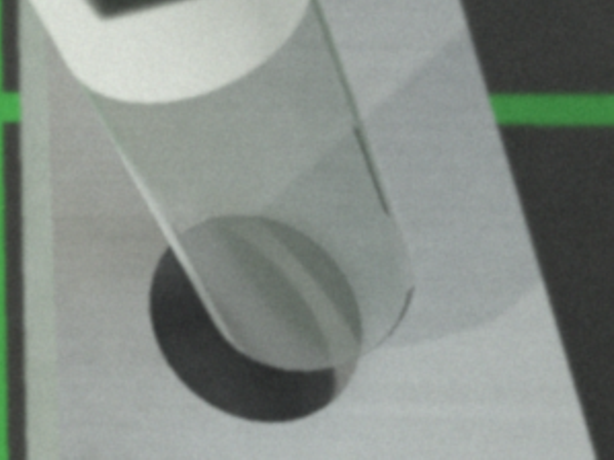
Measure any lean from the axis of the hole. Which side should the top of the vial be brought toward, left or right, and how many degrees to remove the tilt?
Right, 25°

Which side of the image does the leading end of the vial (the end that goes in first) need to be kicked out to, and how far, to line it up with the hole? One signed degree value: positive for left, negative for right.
25°

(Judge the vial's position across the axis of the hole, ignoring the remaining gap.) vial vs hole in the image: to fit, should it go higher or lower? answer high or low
low

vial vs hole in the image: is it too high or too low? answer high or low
high

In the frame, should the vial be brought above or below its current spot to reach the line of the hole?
Below

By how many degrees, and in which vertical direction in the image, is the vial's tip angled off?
15° down

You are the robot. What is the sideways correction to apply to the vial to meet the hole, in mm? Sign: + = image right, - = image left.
-3.1 mm

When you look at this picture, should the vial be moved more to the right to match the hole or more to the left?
left
